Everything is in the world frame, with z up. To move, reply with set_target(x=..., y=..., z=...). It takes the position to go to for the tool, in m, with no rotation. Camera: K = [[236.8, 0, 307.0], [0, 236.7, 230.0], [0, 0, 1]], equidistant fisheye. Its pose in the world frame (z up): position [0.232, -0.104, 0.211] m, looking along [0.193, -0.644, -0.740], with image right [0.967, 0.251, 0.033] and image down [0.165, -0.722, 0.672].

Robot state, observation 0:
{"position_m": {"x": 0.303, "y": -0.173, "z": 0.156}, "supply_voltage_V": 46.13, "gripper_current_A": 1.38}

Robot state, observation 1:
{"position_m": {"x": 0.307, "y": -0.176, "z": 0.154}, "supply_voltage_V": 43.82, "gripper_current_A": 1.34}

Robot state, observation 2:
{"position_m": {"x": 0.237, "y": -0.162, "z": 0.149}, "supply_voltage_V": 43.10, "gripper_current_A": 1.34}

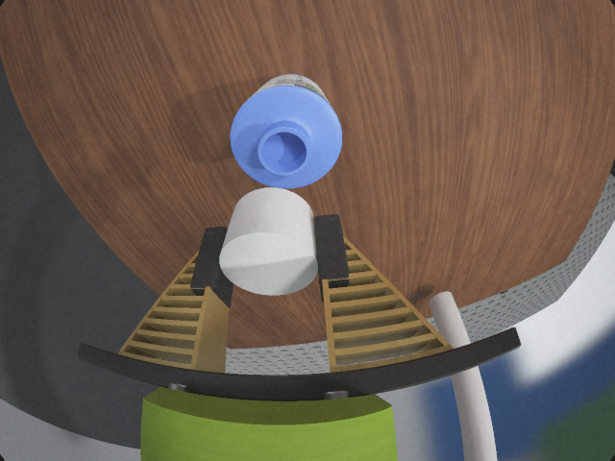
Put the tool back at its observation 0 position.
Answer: set_target(x=0.303, y=-0.173, z=0.156)
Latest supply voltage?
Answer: 43.10 V
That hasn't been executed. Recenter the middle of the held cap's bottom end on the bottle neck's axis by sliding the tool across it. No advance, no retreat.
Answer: set_target(x=0.237, y=-0.153, z=0.149)
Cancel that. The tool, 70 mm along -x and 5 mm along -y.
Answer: set_target(x=0.167, y=-0.167, z=0.149)
